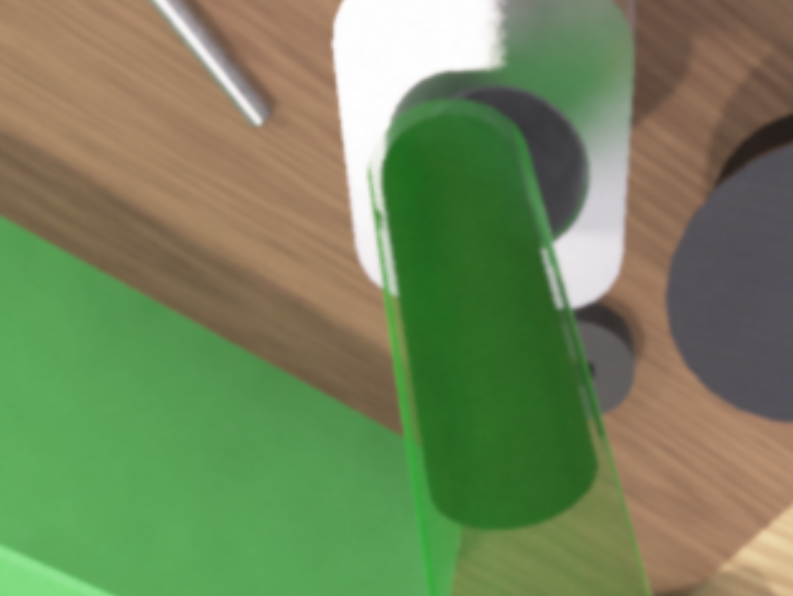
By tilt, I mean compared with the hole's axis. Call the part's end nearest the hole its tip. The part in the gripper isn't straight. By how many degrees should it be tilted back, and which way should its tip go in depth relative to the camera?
9°, tip away from the camera
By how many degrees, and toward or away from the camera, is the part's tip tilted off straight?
9 degrees, toward the camera.
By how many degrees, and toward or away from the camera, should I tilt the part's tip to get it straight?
9 degrees, away from the camera.
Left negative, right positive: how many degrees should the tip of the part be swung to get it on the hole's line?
17°
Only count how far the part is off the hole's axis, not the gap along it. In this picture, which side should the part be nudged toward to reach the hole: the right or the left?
It should be nudged toward the right.
